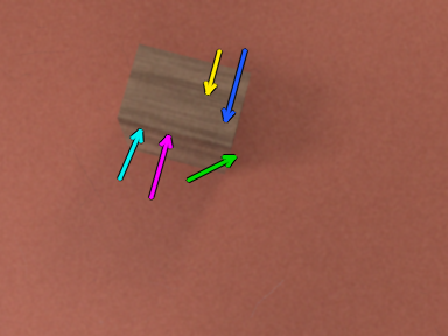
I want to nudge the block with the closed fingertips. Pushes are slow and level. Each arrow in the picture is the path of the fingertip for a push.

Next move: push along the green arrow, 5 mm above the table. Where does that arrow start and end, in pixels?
From (188, 180) to (234, 157)

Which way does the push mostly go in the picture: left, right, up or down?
right

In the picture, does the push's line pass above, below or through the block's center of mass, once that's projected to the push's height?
Below it

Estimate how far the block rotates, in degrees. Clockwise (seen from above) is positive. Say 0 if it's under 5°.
-23
